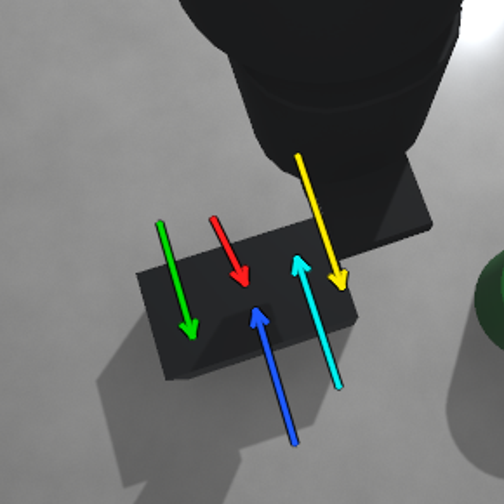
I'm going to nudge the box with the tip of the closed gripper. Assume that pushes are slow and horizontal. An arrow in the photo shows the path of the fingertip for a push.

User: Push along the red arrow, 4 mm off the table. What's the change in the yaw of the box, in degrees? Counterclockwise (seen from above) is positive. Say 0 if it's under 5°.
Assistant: 0
